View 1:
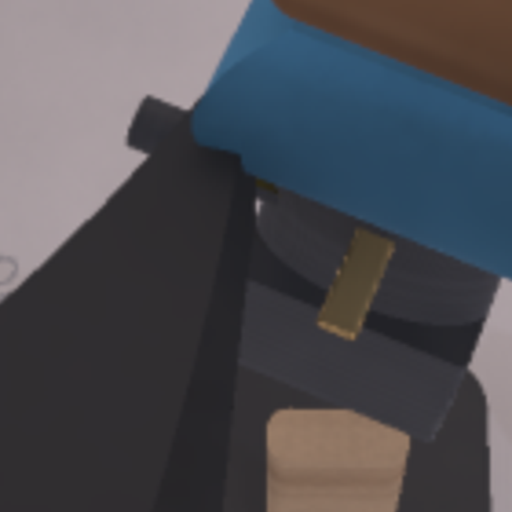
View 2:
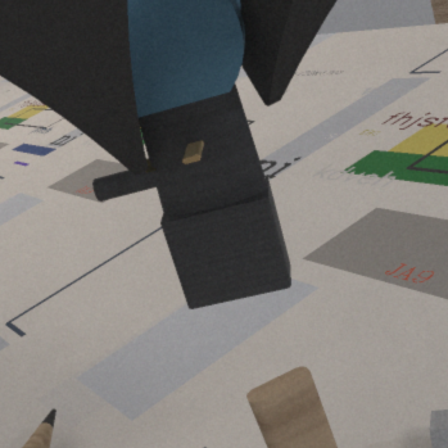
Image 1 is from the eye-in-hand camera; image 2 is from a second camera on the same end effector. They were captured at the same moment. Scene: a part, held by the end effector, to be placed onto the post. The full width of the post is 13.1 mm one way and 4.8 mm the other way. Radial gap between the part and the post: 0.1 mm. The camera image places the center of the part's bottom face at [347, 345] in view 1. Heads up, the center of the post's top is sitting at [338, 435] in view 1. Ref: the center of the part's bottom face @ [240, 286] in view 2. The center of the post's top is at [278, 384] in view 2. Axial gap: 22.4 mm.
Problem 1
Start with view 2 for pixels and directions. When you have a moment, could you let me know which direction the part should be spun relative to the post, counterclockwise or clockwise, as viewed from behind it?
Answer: Counterclockwise
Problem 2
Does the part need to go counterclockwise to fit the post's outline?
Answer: Yes
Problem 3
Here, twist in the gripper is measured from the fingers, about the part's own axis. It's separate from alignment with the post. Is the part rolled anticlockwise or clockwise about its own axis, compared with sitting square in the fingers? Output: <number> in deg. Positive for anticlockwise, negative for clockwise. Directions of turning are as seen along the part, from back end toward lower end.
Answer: -21
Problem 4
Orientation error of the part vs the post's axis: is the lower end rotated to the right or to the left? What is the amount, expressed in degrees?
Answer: 4 degrees left
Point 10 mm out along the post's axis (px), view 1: [342, 398]
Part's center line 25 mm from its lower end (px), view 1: [388, 212]
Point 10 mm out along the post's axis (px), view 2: [262, 342]
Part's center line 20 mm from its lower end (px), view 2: [209, 182]
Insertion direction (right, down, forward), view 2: [0.36, 0.81, 0.46]
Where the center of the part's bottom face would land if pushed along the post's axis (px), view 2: [278, 384]
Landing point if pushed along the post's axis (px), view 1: [338, 434]
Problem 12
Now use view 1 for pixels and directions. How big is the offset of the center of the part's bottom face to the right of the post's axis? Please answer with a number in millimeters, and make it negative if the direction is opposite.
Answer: 0.0
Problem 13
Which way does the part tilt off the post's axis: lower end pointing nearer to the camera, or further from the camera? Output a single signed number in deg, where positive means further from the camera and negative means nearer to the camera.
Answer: -1
